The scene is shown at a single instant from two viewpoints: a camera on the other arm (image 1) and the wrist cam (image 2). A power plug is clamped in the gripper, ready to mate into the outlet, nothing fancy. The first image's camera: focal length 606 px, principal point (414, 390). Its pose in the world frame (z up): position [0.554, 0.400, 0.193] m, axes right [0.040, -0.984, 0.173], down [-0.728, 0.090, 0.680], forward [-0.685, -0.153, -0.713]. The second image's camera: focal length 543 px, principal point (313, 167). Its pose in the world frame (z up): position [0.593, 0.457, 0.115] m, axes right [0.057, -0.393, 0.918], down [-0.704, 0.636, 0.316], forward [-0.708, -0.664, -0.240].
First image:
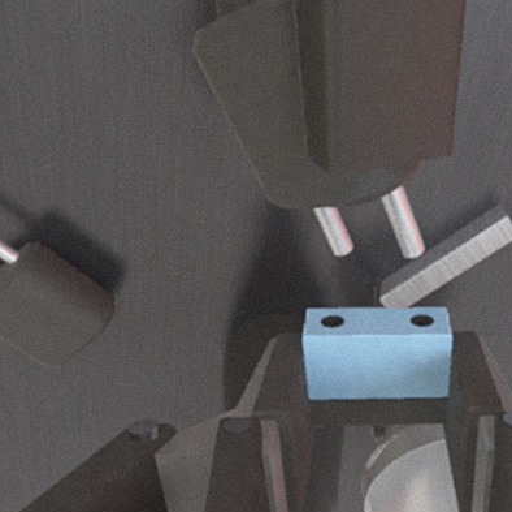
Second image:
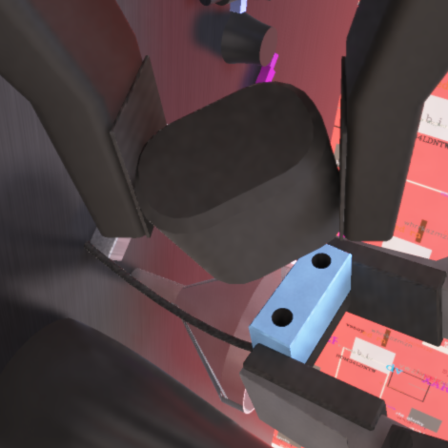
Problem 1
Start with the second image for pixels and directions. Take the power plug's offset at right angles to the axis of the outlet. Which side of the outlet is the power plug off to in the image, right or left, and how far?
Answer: Left, 2.7 mm
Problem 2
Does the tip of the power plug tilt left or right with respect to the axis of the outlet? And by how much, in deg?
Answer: 10.5° right
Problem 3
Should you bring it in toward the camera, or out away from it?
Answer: In toward the camera
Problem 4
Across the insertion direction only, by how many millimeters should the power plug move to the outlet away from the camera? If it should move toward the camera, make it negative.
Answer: -2.3 mm
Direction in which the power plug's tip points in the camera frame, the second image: [0.18, 0.47, 0.86]
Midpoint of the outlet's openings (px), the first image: (377, 321)
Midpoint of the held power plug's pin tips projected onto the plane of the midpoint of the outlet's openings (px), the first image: (378, 312)
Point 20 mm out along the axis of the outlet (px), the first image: (376, 231)
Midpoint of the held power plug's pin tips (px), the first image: (378, 252)
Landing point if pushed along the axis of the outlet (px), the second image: (291, 281)
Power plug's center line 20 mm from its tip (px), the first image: (339, 158)
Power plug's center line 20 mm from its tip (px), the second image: (265, 211)
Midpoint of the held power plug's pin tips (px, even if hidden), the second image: (287, 246)
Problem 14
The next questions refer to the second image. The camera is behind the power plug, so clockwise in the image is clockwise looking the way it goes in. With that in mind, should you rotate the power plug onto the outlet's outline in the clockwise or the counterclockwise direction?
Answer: Rotate it in the counterclockwise direction.
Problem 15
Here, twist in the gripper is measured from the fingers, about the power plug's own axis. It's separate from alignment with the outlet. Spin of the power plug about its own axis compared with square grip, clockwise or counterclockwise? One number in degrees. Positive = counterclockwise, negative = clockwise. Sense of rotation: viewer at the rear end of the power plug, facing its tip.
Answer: 26.0
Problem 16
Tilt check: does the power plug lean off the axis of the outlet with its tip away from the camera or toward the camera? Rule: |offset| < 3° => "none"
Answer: Away
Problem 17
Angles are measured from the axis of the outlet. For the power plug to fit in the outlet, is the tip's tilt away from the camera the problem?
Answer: Yes
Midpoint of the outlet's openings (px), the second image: (302, 287)
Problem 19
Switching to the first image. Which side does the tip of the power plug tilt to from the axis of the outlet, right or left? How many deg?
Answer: 20.1° right
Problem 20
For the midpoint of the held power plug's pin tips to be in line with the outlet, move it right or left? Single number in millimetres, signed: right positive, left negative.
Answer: -0.3
